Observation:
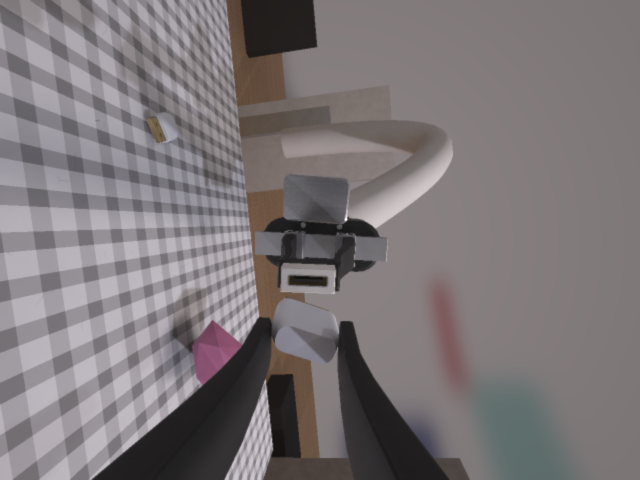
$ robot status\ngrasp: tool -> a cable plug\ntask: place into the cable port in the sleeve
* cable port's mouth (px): (307, 280)
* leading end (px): (305, 307)
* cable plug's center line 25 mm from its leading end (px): (305, 340)
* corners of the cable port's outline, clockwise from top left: (288, 275), (327, 276), (327, 286), (288, 284)
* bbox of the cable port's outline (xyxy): [288, 275, 327, 286]
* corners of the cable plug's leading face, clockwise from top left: (285, 295), (329, 310), (325, 319), (281, 304)
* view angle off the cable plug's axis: 22°
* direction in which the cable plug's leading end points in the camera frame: [-0.06, -0.14, 0.99]
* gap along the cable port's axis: 26.0 mm
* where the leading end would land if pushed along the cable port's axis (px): (307, 286)
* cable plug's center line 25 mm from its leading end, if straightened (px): (301, 340)
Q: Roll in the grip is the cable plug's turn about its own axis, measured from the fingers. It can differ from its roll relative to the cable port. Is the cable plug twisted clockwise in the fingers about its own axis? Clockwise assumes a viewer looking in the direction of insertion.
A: yes
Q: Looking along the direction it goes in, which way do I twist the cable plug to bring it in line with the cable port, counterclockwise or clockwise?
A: Twist it 18° counterclockwise.
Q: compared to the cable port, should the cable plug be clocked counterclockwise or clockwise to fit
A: counterclockwise
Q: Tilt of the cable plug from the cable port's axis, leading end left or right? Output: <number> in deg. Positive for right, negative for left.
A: -3
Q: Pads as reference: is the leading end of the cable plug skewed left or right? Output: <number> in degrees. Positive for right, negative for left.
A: -4
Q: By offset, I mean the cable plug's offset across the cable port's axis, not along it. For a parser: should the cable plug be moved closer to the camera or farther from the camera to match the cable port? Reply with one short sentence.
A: It should be moved closer to the camera.
